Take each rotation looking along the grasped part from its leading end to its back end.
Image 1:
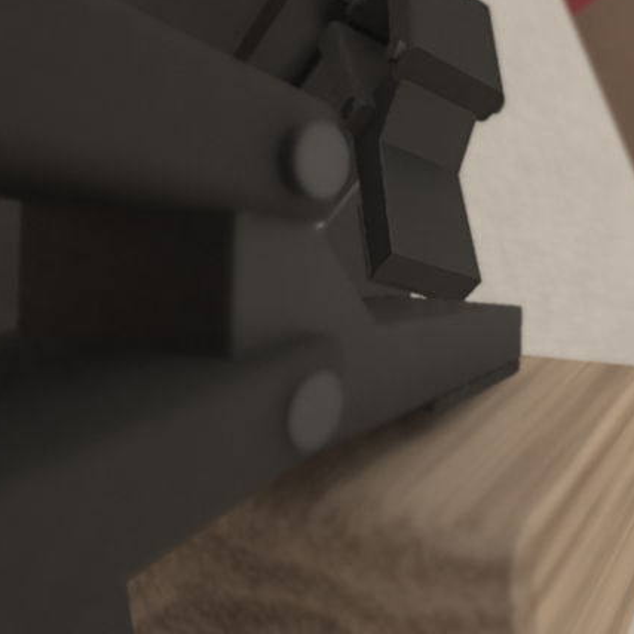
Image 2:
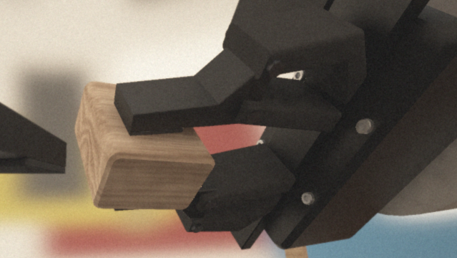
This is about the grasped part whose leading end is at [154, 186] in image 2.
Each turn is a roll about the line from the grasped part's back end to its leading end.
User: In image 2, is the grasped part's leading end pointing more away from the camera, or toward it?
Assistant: Toward
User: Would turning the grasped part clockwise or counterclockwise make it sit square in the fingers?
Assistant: Counterclockwise
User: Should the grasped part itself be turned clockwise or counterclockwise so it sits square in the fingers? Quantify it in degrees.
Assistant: Counterclockwise, 8.9°
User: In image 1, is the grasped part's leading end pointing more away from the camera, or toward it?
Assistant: Away
